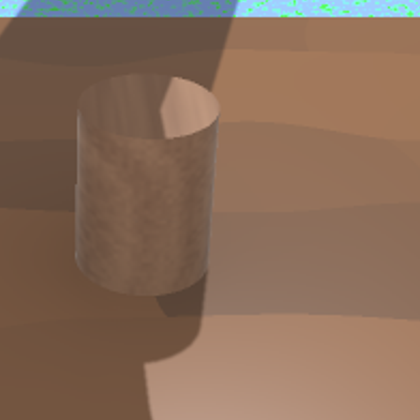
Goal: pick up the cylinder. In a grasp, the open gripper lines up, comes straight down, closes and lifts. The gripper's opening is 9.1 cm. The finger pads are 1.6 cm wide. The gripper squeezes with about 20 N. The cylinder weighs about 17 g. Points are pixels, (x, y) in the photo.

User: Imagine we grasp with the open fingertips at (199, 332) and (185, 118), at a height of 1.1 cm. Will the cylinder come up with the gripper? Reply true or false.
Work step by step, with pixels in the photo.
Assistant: Way in: clear.
The fingers overlap it by 2.8 cm from their tips.
Width at the pads: 2.9 cm
Once gripped, the pads press on it about 10° from head-on.
Weight: about 17 g
Center of mass: (145, 183), 1.0 cm horizontally from the middle of where it's gripped
The pads can hold that.
Answer: true
